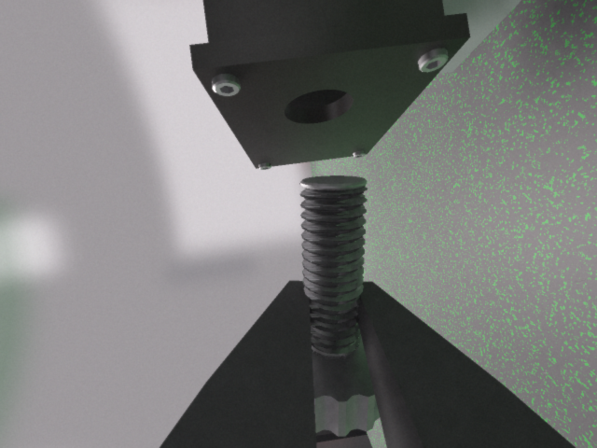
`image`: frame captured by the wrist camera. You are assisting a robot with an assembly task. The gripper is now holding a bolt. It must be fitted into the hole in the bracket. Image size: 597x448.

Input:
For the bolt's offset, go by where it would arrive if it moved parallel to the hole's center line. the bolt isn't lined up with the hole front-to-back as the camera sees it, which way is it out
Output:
forward, toward the camera

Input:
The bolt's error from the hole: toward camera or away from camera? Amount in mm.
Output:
Toward camera, 3.7 mm.

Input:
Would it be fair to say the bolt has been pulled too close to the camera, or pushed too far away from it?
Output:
pulled

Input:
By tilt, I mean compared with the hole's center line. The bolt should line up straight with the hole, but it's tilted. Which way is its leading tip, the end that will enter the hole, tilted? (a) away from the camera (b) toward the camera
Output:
b

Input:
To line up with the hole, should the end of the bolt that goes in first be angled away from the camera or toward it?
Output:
away

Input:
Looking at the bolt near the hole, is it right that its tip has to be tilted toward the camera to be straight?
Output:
No

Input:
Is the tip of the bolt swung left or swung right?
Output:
It's swung right.

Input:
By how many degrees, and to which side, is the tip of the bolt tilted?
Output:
8° to the right

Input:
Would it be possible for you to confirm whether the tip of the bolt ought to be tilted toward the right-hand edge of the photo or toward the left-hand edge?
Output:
It ought to be tilted toward the left-hand edge.

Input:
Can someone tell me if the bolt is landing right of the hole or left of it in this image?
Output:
It's landing right of it.
